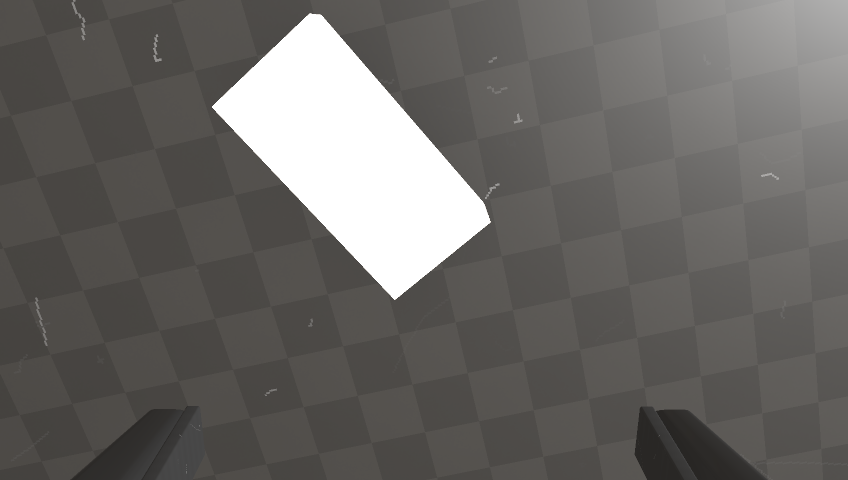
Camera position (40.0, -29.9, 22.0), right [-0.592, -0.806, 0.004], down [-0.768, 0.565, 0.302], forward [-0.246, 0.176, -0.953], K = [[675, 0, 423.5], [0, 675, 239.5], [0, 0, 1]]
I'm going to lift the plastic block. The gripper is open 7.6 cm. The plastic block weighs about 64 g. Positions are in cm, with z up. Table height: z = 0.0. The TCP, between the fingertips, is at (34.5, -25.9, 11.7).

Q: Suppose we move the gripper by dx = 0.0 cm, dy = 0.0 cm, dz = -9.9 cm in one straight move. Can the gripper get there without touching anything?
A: Yes

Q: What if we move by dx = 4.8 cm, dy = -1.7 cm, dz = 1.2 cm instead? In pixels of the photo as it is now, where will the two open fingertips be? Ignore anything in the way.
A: (30, 167) and (587, 168)

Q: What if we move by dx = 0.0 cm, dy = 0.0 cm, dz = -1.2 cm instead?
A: (222, 395) and (617, 395)
